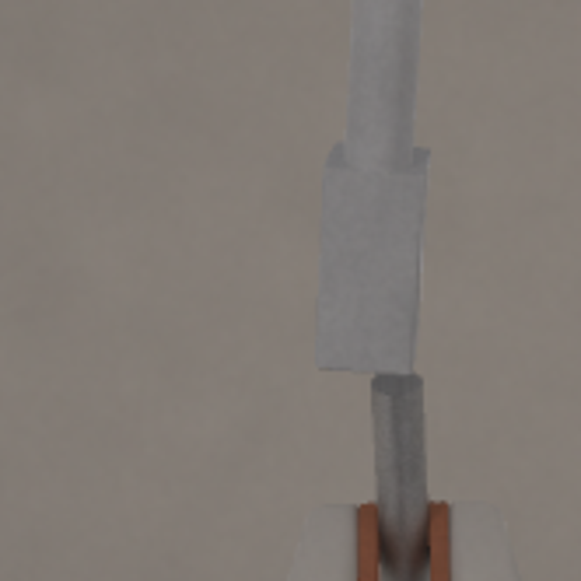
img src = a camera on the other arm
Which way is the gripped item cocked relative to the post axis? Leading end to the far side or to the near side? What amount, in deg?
Far side, 1.4°
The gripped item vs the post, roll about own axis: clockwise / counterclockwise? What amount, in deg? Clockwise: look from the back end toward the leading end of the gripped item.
Clockwise, 4.5°
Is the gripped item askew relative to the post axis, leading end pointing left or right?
Left
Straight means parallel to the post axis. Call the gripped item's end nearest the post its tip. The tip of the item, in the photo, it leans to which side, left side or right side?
left
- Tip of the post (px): (396, 382)
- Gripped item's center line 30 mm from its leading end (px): (385, 48)
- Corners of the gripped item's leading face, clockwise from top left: (326, 330), (418, 337), (412, 377), (313, 370)
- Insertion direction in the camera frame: [0.04, 0.97, 0.26]
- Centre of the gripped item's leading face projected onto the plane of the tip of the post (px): (369, 385)
